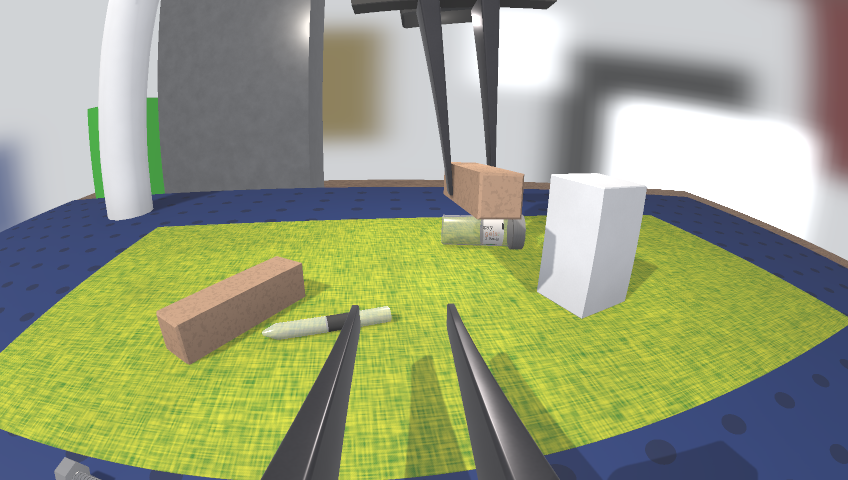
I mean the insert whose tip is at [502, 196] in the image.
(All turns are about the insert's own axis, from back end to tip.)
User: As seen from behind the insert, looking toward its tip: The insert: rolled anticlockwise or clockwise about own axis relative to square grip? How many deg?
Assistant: Anticlockwise, 6°
